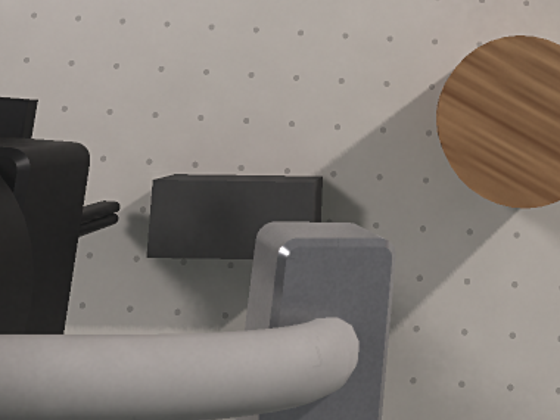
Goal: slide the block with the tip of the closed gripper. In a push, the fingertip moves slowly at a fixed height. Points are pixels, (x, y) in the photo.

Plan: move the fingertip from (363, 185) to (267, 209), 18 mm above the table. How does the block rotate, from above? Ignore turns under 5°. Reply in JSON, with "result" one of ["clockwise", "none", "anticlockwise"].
{"result": "none"}
